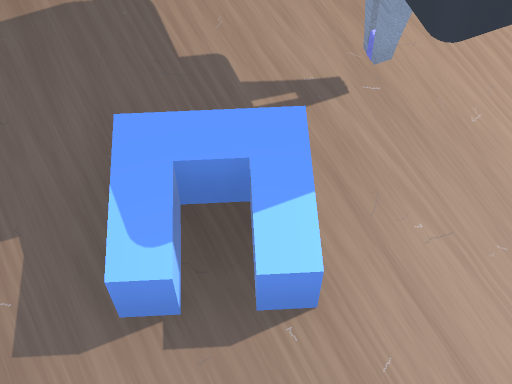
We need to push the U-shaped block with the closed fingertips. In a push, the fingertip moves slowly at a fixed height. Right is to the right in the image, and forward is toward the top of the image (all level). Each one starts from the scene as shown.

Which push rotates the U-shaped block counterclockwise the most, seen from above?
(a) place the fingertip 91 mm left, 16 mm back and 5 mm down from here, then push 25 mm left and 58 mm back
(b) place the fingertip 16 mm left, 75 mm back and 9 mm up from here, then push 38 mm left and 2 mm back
(a)

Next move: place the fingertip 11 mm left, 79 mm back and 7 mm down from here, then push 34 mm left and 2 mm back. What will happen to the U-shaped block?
It slides along with almost no turn.

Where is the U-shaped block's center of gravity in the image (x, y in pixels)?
[214, 200]
